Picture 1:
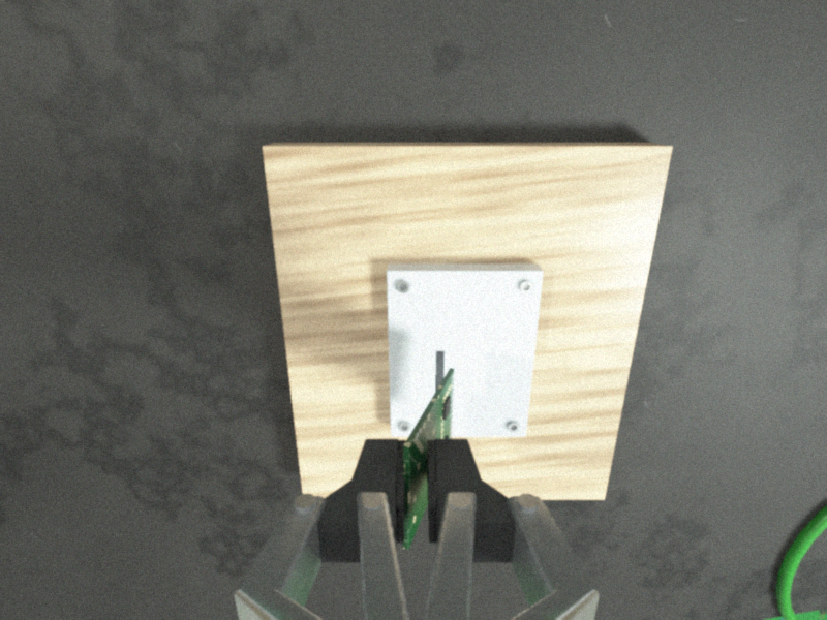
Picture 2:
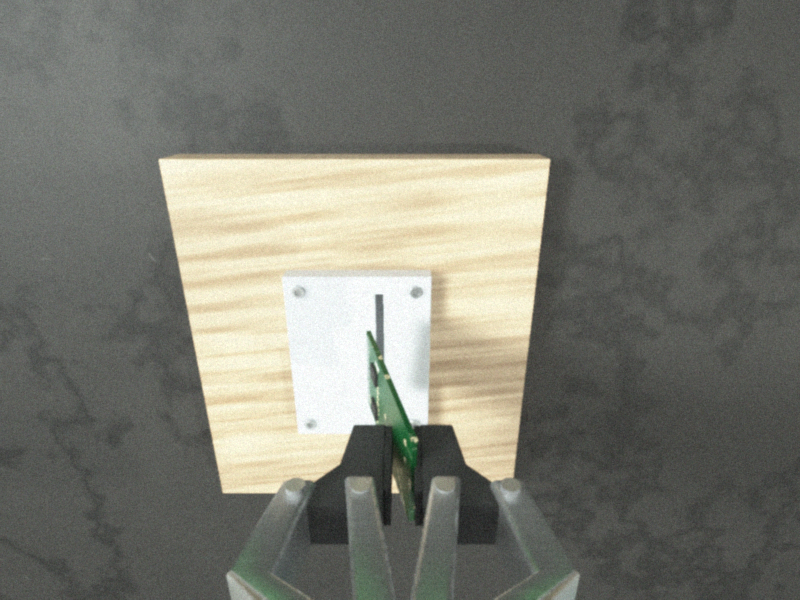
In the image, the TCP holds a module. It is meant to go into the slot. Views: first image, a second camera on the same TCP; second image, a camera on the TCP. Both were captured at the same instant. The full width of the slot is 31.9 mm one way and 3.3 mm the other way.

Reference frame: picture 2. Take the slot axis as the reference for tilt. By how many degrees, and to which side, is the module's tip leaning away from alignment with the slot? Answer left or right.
17 degrees, left
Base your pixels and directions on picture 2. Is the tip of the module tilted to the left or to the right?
The tip is tilted to the left.
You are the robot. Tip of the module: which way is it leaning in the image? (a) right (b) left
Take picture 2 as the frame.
b
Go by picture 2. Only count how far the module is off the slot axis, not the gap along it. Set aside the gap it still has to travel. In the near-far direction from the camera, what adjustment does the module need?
Move it nearer the camera.
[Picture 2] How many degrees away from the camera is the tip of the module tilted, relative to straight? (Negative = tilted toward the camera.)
-5°
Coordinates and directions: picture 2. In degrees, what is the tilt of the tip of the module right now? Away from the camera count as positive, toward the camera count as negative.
-5°
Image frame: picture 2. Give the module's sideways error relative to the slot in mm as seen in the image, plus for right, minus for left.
-3 mm
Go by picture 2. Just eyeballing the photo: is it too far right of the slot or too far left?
It's too far left.
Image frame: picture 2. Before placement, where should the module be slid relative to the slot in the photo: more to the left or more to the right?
It should be slid more to the right.
